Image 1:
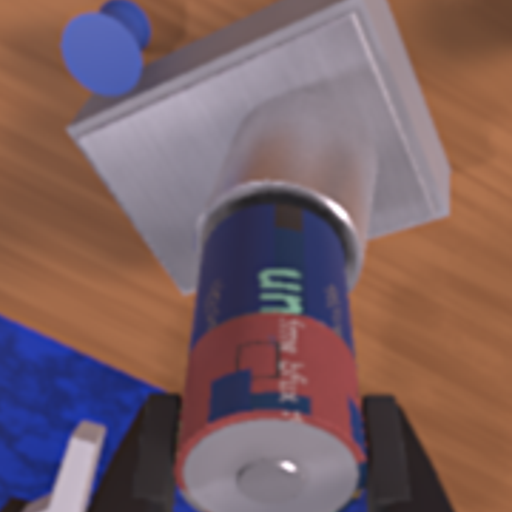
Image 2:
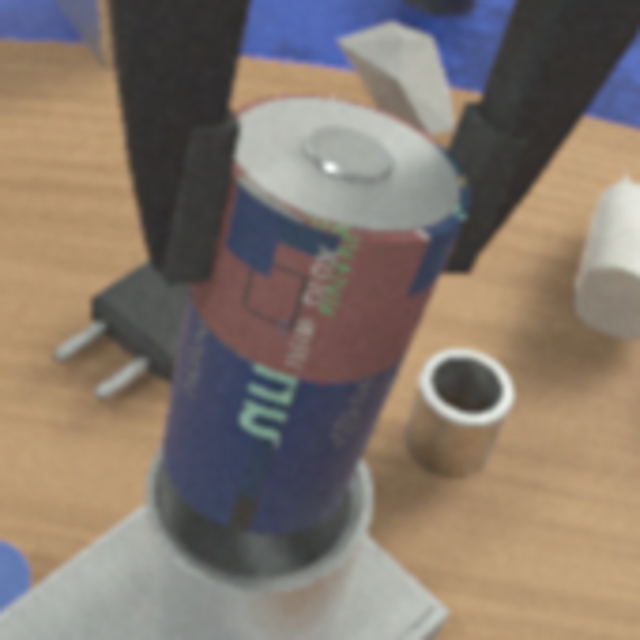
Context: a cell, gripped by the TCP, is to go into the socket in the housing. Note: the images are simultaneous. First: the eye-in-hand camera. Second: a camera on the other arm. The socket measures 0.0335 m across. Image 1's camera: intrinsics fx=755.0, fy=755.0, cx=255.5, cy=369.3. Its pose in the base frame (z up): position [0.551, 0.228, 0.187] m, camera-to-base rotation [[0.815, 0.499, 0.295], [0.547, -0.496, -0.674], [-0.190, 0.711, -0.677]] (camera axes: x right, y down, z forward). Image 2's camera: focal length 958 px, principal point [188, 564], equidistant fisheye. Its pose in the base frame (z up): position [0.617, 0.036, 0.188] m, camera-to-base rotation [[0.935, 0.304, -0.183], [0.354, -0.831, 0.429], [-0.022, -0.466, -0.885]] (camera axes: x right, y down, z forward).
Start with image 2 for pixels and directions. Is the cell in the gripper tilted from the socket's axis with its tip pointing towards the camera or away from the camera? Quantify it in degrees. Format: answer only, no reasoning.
5.6° towards
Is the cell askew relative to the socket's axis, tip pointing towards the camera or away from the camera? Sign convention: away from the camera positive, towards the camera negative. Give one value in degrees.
-5.6
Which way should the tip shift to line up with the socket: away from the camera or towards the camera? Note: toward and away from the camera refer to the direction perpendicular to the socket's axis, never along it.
Towards
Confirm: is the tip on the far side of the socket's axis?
Yes
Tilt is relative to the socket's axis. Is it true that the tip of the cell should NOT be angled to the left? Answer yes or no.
yes
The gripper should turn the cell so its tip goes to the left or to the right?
So the tip goes to the right.
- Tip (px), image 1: [272, 265]
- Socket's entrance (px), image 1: [276, 256]
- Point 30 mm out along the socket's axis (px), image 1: [252, 343]
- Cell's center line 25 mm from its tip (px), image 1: [271, 338]
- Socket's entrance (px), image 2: [259, 488]
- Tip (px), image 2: [257, 456]
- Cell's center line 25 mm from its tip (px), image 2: [288, 353]
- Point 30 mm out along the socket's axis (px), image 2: [267, 381]
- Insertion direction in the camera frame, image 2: [0.02, 0.47, 0.88]
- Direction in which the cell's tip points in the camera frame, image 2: [-0.13, 0.53, 0.84]
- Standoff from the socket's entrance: 6.7 mm
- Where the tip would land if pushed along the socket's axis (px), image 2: [255, 477]
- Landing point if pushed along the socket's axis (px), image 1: [277, 248]
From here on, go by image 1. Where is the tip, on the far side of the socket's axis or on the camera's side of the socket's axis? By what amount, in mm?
2.4 mm to the camera's side
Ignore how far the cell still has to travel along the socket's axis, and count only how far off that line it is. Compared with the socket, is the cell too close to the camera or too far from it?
Too close
